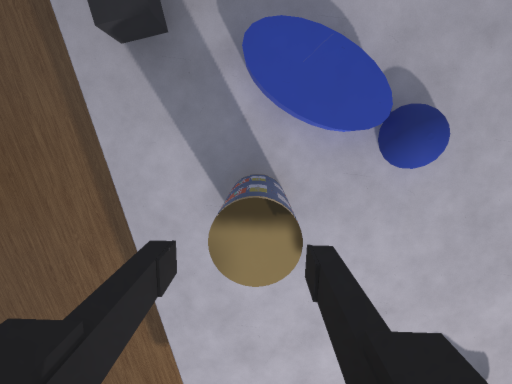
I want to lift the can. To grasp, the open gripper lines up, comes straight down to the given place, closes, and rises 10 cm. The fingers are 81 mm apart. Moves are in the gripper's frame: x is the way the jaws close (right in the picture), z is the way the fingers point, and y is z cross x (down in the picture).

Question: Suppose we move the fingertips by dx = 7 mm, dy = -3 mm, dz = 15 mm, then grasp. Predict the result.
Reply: The fingers miss it, and close on air.

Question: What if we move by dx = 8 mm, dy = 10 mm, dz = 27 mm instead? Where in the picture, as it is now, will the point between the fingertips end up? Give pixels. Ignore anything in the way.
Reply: [254, 254]

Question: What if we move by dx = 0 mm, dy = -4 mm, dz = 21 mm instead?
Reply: [243, 240]
